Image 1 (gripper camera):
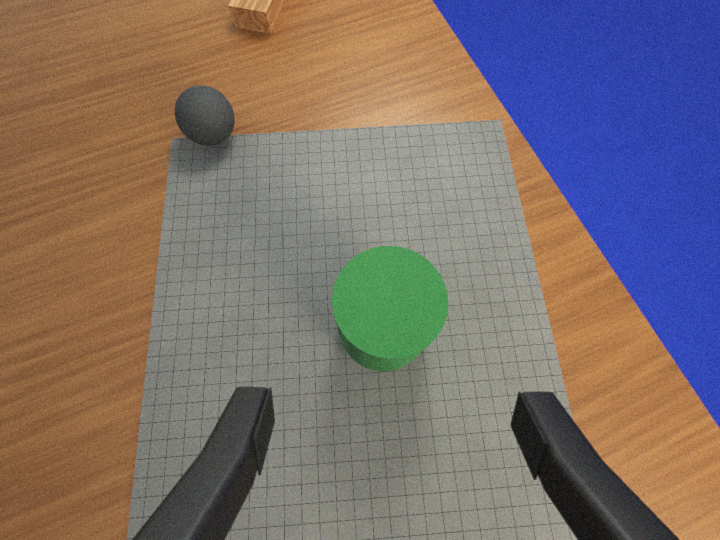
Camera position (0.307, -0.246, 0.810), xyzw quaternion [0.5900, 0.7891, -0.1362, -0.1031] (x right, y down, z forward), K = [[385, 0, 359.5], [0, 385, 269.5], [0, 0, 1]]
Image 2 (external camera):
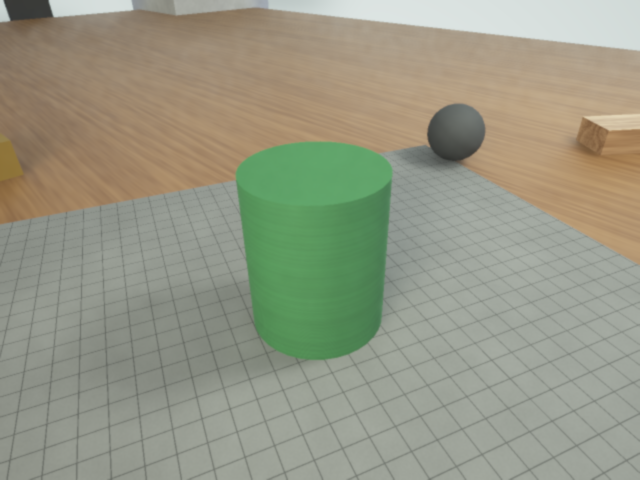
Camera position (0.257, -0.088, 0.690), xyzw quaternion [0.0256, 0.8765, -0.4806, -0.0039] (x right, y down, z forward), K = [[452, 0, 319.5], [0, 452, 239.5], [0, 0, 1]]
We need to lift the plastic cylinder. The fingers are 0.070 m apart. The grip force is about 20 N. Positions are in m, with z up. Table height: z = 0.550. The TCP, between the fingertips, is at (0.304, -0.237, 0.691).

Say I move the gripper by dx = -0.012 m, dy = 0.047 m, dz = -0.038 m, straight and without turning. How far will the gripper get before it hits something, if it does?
All the way

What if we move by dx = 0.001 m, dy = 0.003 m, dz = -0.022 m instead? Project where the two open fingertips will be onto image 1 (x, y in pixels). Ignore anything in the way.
(293, 409) and (496, 412)

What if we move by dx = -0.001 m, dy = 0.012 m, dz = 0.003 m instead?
(312, 412) and (560, 416)
